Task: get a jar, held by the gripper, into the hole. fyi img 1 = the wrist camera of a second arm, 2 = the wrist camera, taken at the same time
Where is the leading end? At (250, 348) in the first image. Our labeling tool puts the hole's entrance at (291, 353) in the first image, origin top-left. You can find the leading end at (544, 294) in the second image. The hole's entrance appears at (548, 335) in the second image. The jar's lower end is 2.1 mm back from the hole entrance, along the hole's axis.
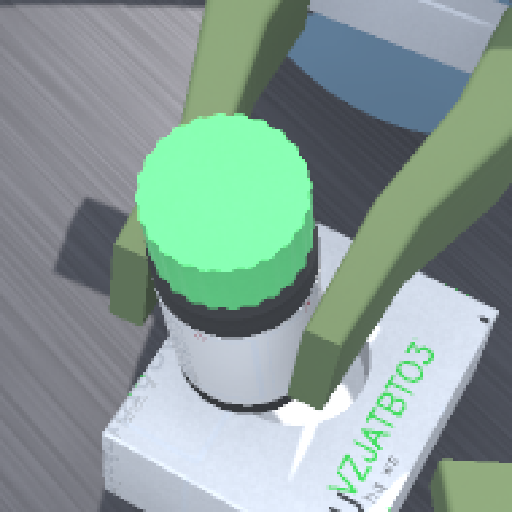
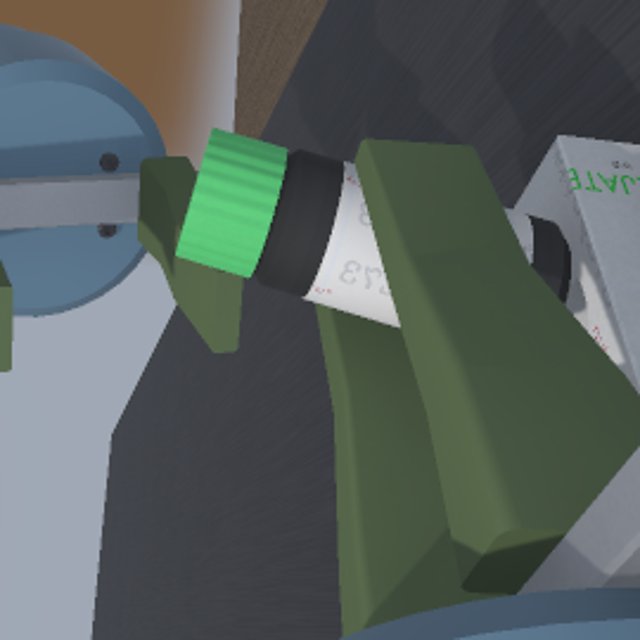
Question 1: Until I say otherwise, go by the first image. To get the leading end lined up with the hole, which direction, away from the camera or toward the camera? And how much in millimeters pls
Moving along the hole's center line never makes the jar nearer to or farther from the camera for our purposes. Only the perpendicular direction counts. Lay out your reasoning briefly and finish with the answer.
The first image: leading end at (250, 348), hole at (291, 353)
The second image: leading end at (544, 294), hole at (548, 335)
Let g be the gap along the axis, d the offset away from the first image's camera, and s the offset to the right in the first image
s ≈ -6.3 mm
In the first image it looks -0.3 mm out along the axis: 0.48 g + 0.88 d + 0.02 s = -0.3
In the second image it looks 1.0 mm out along the axis: 0.9 g - 0.36 d + 0.23 s = 1.0
Solving: g = 2.2 mm, d = -1.4 mm
So: 1.4 mm away
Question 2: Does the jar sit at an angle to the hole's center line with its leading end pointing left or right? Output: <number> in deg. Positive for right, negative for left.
6
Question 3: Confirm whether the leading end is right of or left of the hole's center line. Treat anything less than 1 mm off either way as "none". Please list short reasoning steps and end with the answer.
Leading end at (250, 348), hole at (291, 353)
Gap along the axis ≈ 2.1 mm
Pushed straight in, it lands at (249, 354)
Its miss has a component of 41.5 px left
Scale that way ≈ 6.56 px/mm
Offset = 41.5 / 6.56 = 6.3 mm
So: Left
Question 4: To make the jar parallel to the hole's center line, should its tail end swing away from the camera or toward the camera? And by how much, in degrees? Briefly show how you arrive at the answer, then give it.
If it were straight, the jar would be seen about 29° from end-on
It's seen about 20° from end-on
Its tail end leans 29 - 20 = 9° toward the camera, so its leading end points away from the camera
So: 9° away
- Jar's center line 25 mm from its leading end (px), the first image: (239, 286)
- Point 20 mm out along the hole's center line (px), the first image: (303, 286)
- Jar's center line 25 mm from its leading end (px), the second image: (382, 247)
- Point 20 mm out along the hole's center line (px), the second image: (419, 319)
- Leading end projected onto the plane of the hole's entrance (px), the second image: (557, 296)
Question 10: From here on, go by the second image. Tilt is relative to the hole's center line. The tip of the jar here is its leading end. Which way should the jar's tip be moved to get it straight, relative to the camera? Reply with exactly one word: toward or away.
away
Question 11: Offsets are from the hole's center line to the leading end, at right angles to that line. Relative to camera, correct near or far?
Far
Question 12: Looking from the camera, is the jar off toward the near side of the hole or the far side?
Near side
